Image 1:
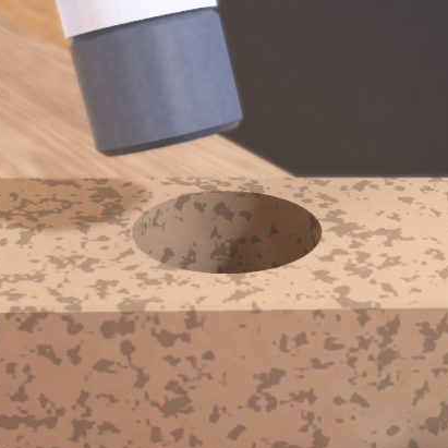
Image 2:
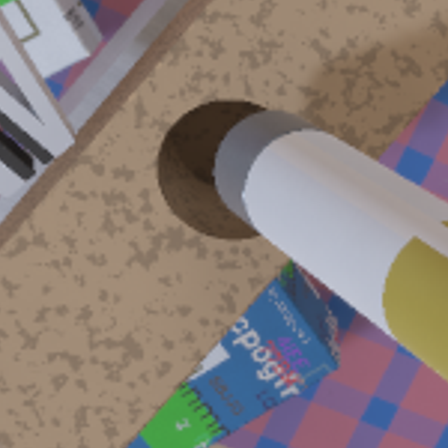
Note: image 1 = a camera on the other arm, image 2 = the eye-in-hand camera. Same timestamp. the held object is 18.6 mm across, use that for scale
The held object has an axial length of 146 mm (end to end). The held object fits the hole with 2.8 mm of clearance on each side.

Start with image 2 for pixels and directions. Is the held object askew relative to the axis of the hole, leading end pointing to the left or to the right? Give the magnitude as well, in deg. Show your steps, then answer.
Leading end at (269, 165)
50 mm back along its center line: (405, 258)
If it were straight, that would be at (263, 263)
The difference has a component of 141.4 px to the right
At about 7.78 px/mm, that's 141.4 / 7.78 = 18.2 mm
Its back end leans asin(18.2 / 50) = 21° that way, so its leading end points to the left
Answer: Left, 21°
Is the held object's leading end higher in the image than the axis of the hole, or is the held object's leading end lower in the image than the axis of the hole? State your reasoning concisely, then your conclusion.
Leading end at (269, 165), hole at (232, 170)
Gap along the axis ≈ 11.1 mm
Pushed straight in, it lands at (270, 148)
Its miss has a component of 19.8 px toward the top of the picture
Scale that way ≈ 5.86 px/mm
Offset = 19.8 / 5.86 = 3.4 mm
Answer: Higher
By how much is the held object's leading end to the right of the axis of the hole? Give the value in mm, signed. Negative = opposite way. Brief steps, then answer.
Leading end at (269, 165), hole at (232, 170)
Gap along the axis ≈ 11.1 mm
Pushed straight in, it lands at (270, 148)
Its miss has a component of 39.5 px to the right
Scale that way ≈ 6.23 px/mm
Offset = 39.5 / 6.23 = 6.3 mm
Answer: +6.3
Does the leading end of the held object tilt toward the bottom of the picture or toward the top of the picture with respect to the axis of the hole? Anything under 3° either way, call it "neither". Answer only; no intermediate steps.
neither
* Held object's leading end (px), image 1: (171, 141)
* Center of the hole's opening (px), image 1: (227, 229)
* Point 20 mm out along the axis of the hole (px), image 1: (226, 78)
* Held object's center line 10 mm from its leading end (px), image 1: (151, 60)
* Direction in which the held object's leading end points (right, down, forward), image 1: [0.21, 0.95, 0.24]
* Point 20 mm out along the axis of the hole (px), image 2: (228, 204)
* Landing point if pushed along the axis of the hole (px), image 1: (174, 221)
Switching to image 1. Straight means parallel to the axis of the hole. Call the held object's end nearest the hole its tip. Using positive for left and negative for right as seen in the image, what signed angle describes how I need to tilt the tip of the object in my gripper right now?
12°
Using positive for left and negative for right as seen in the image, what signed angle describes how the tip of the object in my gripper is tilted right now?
-12°
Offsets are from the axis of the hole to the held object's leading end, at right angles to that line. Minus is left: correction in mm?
6.7 mm
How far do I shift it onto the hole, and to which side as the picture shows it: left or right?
6.7 mm to the right
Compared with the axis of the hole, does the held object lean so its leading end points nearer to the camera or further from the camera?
Nearer
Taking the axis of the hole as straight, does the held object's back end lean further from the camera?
Yes
